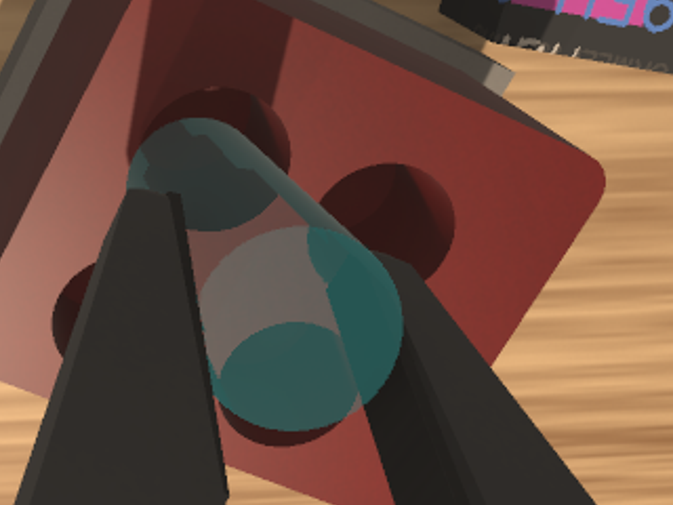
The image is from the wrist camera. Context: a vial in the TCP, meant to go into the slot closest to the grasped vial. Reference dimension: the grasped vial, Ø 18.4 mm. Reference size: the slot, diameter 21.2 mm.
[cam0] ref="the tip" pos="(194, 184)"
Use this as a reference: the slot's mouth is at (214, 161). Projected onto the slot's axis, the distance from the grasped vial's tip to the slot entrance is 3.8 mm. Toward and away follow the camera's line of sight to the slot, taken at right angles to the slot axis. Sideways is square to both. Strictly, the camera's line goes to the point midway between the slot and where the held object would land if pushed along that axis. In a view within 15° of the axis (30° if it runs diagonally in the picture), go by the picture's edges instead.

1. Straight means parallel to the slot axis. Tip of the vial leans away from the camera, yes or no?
Yes

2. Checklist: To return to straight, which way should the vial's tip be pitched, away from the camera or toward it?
The tip should be pitched 9° toward the camera.
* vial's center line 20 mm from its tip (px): (228, 232)
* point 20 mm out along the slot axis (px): (253, 229)
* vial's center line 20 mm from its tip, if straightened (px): (231, 259)
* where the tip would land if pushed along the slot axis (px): (188, 172)
